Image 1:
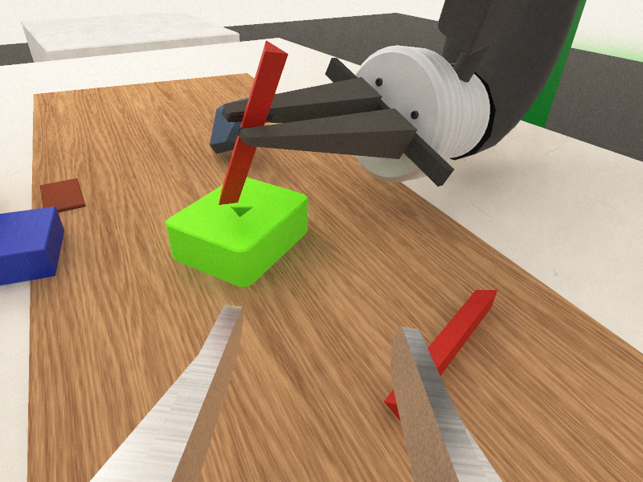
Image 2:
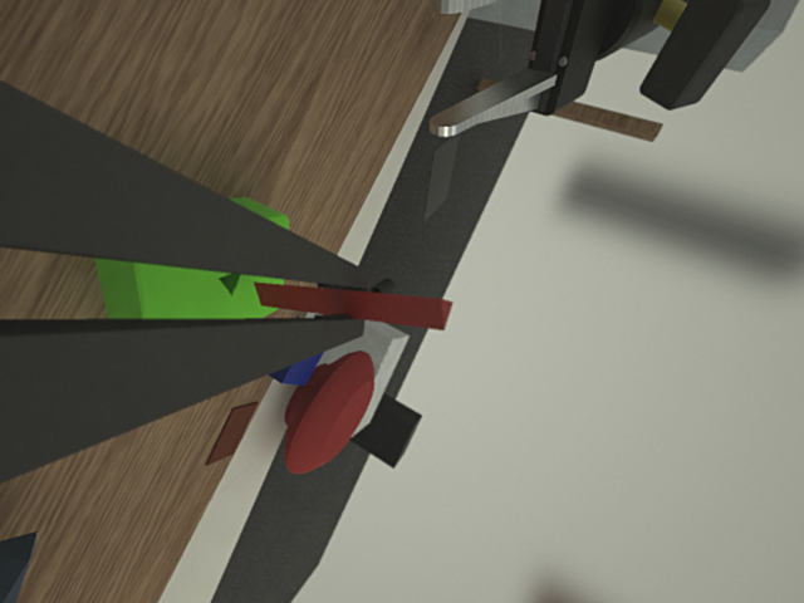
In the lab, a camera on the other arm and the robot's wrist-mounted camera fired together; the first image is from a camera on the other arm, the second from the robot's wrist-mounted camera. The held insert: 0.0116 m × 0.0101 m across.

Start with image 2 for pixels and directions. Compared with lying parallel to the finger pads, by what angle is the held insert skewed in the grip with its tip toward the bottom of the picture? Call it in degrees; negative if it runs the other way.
0
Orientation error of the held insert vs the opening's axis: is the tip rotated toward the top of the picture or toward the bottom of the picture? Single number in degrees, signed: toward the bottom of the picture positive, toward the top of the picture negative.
15
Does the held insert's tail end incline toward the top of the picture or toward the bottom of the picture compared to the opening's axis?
up
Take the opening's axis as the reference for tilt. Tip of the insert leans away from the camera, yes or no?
Yes
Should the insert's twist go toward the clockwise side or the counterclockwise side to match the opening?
counterclockwise
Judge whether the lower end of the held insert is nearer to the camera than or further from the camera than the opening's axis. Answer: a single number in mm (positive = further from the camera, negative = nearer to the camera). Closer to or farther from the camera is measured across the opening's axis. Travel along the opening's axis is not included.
8.3
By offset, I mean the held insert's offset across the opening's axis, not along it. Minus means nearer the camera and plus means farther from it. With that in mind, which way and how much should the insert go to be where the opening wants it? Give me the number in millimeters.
-8.3 mm
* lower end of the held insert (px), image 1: (225, 199)
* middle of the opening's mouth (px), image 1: (241, 210)
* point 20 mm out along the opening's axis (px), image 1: (238, 178)
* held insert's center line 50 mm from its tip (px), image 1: (249, 123)
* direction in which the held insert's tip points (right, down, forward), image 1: [-0.37, 0.66, 0.65]
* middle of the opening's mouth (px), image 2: (232, 281)
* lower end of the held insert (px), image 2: (263, 291)
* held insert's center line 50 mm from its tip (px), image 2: (353, 300)
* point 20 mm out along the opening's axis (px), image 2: (267, 300)
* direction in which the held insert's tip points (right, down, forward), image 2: [-0.88, -0.09, 0.46]
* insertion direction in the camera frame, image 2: [-0.87, -0.42, 0.27]
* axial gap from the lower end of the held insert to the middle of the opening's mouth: 9.7 mm
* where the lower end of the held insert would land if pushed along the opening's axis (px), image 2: (247, 282)
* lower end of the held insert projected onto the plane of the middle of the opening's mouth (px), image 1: (227, 214)
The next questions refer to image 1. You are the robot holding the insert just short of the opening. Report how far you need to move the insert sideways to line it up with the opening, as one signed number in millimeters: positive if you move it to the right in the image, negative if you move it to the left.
+7.8 mm
